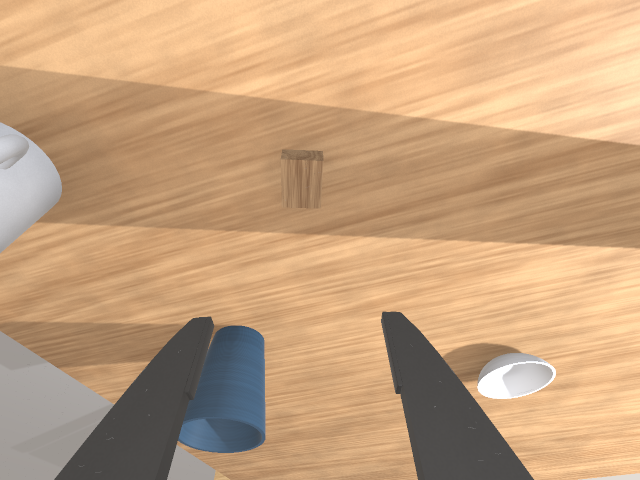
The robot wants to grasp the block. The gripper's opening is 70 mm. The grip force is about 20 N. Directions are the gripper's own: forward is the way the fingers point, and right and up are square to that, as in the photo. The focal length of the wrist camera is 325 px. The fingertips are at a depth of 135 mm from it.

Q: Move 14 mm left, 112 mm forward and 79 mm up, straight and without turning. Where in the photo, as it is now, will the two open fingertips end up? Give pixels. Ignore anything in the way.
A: [203, 56] and [335, 53]

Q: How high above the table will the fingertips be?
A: 6 mm

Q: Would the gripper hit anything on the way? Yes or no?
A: No

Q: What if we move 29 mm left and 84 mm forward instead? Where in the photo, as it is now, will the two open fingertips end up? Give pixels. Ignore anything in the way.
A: [197, 210] and [311, 207]

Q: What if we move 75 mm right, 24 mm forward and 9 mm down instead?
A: [380, 287] and [522, 283]

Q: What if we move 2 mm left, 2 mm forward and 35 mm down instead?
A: [225, 362] and [369, 358]

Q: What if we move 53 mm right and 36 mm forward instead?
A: [335, 259] and [474, 255]
